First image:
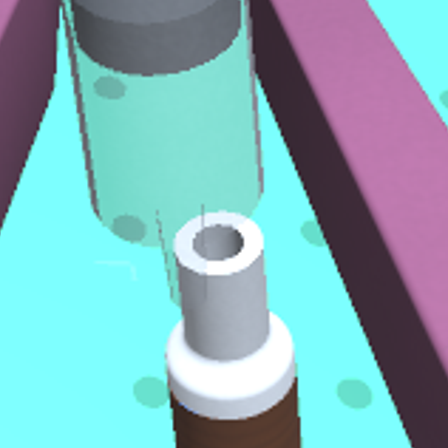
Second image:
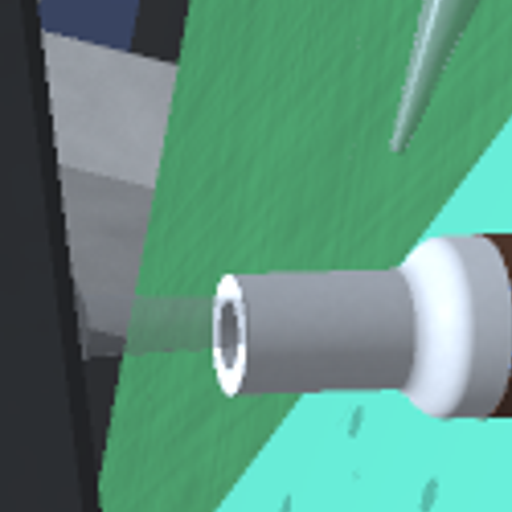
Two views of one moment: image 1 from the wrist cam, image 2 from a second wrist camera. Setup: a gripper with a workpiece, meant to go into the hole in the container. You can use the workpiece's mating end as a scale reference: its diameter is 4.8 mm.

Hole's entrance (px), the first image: (218, 242)
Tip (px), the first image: (189, 296)
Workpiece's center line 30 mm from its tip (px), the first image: (163, 74)
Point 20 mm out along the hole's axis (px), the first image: (204, 102)
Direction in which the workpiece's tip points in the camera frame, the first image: [0.09, 0.81, 0.58]
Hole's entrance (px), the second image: (228, 335)
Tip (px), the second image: (243, 321)
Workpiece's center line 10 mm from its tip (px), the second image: (113, 325)
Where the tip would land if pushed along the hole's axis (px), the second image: (263, 320)
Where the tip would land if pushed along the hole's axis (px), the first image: (190, 306)
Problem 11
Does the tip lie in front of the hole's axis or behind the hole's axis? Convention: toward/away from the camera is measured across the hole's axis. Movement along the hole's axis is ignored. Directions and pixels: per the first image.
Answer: In front
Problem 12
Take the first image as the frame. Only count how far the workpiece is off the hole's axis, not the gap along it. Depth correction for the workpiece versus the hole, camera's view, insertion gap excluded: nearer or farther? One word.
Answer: farther
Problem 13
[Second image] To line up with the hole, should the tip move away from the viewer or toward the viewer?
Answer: Away
